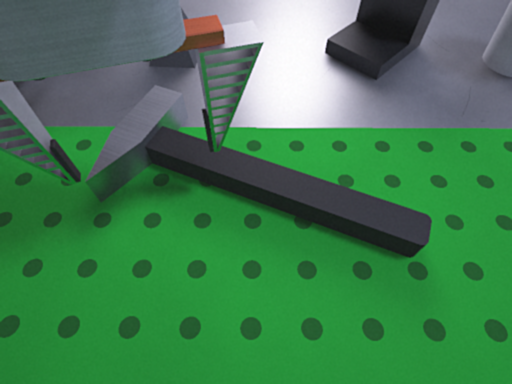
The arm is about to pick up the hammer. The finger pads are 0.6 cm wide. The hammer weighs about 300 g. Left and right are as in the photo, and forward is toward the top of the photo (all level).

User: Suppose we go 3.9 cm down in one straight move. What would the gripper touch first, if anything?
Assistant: The hammer
